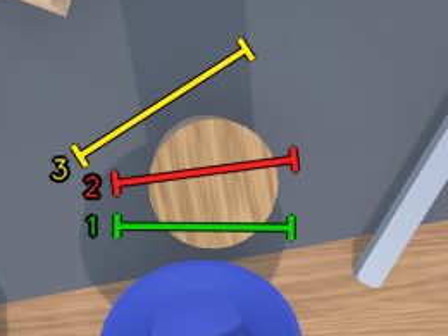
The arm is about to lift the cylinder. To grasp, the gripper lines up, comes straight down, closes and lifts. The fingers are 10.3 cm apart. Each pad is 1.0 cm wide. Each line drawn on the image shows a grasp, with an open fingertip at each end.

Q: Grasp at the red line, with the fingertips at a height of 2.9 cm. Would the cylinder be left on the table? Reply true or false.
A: false
